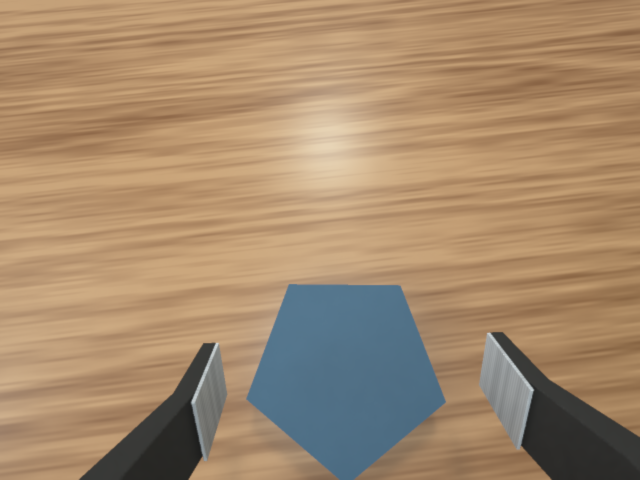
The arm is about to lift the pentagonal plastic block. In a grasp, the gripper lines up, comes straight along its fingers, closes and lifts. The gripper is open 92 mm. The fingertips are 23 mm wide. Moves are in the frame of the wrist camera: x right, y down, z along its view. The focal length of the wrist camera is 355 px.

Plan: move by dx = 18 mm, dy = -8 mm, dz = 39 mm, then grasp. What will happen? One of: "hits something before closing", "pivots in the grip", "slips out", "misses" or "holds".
hits something before closing
